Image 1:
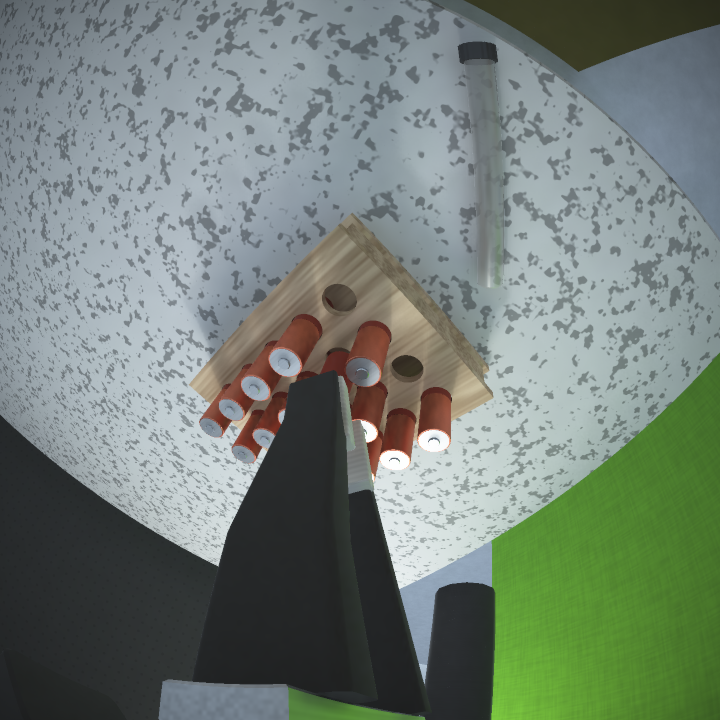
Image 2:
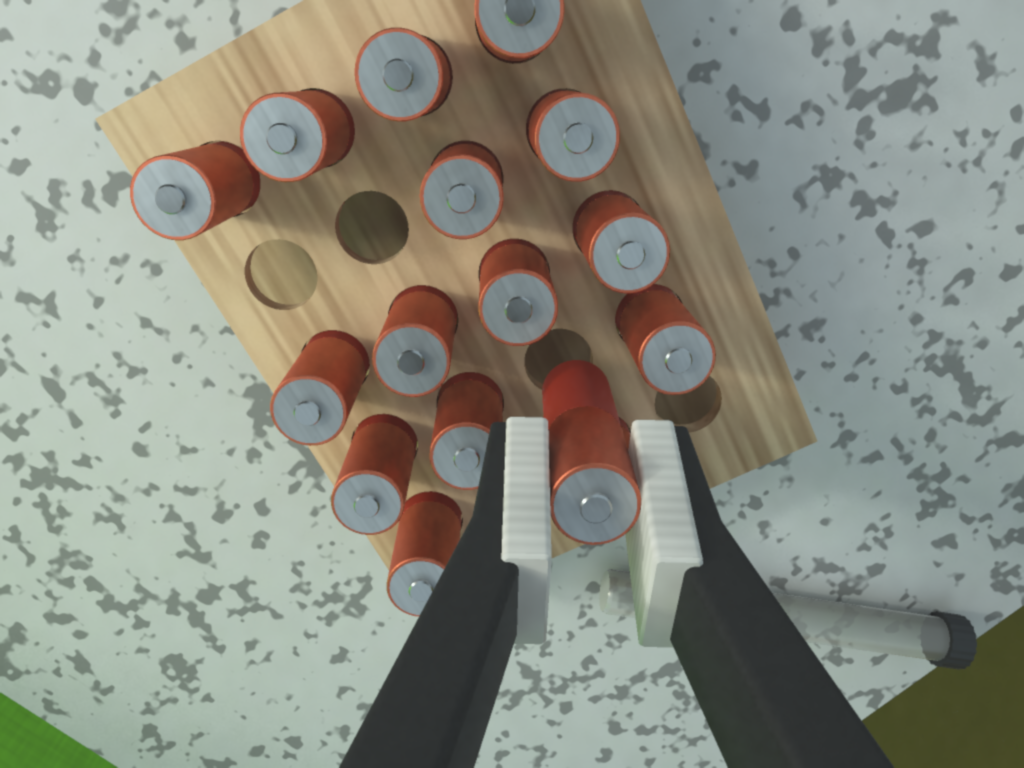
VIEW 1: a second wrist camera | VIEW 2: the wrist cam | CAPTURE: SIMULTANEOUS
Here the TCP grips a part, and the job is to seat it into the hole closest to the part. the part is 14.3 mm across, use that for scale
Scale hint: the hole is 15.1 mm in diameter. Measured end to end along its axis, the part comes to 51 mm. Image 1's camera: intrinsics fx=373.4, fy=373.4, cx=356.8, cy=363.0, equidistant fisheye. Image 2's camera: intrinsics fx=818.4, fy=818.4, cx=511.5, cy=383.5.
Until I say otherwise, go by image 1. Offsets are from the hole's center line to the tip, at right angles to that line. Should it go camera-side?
No.
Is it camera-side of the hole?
Yes.
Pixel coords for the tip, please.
[341, 364]
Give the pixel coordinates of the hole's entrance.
[340, 361]
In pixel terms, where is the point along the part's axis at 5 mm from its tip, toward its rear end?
[339, 371]
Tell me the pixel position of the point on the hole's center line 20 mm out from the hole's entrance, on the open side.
[329, 387]
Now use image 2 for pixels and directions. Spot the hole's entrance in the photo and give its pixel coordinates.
[558, 361]
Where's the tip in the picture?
[575, 391]
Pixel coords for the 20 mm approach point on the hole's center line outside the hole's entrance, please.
[566, 394]
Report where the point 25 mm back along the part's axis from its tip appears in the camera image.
[584, 439]
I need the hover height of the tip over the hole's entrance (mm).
8
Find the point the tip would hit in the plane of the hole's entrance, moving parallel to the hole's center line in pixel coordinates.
[572, 378]
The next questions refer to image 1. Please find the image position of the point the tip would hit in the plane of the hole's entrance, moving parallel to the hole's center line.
[346, 354]
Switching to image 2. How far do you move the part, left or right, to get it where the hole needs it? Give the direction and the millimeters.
2 mm left
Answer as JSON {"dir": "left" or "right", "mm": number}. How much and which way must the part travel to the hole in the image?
{"dir": "left", "mm": 2}
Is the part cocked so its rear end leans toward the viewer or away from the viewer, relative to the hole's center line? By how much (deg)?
1° toward
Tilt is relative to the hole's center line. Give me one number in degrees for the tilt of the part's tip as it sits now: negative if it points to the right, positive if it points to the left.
-2°
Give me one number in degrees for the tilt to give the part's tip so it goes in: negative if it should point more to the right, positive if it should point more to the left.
+2°
